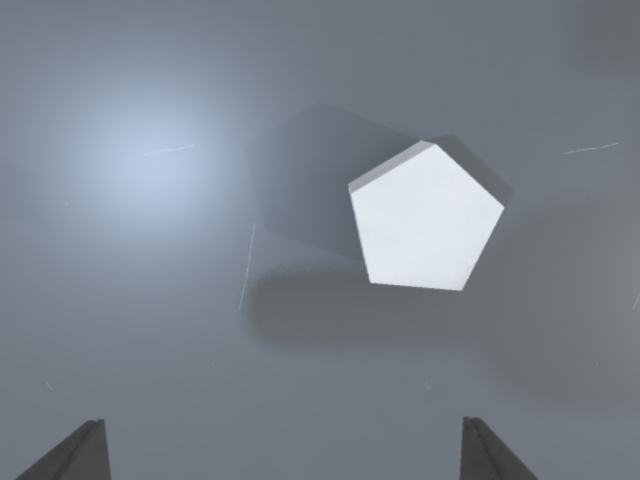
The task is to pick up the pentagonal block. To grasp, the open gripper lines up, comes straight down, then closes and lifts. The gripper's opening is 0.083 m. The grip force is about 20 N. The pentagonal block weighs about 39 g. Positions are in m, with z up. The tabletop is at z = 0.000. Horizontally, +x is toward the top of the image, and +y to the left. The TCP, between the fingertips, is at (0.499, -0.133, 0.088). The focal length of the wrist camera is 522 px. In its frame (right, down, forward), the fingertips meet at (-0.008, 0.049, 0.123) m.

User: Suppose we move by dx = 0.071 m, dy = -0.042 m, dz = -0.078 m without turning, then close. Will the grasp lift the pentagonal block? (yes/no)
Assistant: no

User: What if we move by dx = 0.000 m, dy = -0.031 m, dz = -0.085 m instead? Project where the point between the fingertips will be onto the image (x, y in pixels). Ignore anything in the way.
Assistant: (378, 316)

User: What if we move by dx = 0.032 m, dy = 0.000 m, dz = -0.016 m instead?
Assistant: (287, 297)

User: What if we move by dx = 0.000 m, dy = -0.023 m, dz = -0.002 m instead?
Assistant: (380, 445)
